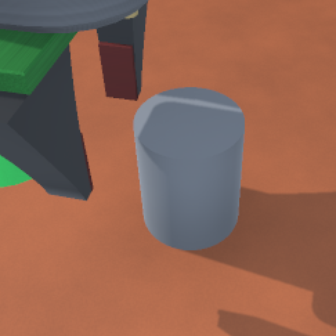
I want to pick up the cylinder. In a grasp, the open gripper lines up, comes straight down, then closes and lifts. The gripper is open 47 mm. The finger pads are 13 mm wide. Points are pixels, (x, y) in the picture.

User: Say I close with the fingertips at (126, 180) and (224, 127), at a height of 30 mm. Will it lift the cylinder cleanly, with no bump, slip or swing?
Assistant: Yes.
